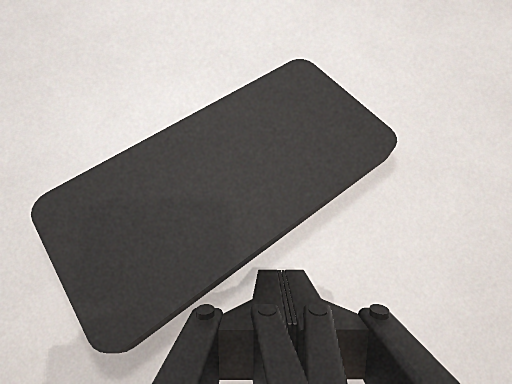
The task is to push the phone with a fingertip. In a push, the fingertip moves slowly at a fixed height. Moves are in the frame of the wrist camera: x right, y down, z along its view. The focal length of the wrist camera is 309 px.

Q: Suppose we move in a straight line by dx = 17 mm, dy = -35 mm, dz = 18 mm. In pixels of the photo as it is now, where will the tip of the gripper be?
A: (320, 185)

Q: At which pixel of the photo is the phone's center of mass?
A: (227, 175)

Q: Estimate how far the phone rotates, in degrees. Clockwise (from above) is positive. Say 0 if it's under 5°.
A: -12

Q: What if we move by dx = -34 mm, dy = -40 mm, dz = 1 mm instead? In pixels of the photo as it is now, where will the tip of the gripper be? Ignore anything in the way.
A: (181, 172)

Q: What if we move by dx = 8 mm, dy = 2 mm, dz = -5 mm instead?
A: (306, 299)
